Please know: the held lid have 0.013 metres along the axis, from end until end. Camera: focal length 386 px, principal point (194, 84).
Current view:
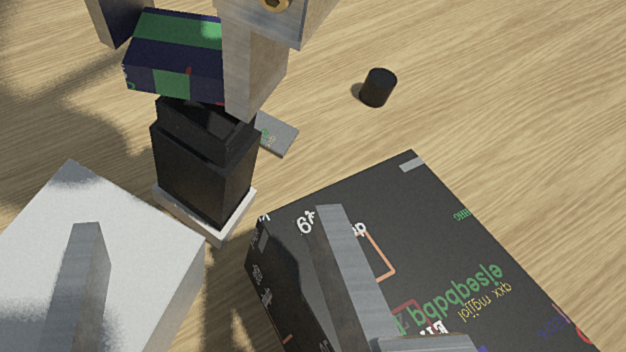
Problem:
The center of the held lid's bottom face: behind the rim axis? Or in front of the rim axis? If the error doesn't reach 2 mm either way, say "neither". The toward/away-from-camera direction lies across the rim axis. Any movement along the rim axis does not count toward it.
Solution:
In front

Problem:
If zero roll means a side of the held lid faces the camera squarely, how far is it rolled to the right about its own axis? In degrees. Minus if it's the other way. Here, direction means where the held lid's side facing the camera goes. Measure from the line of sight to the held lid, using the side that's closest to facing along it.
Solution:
-13

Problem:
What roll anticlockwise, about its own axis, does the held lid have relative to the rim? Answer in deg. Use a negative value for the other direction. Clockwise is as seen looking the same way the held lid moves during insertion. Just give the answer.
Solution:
26

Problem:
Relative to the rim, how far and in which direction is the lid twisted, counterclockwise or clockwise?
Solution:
It's twisted 26° counterclockwise.

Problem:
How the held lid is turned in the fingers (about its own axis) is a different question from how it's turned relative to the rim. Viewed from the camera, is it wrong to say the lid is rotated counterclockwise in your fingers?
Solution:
No

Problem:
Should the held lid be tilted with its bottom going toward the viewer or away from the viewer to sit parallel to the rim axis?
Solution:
Toward

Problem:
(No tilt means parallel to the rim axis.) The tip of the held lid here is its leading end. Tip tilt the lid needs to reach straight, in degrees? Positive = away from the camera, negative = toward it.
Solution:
-6°
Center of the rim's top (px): (205, 104)
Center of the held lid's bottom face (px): (193, 69)
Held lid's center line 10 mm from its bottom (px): (193, 48)
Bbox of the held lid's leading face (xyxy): [128, 34, 255, 110]
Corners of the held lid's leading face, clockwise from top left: (149, 34), (255, 50), (245, 110), (128, 89)
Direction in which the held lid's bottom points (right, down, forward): [0.01, 0.58, 0.81]
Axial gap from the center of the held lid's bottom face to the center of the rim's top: 25.5 mm
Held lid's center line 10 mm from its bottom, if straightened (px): (193, 46)
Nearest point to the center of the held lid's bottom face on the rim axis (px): (206, 56)
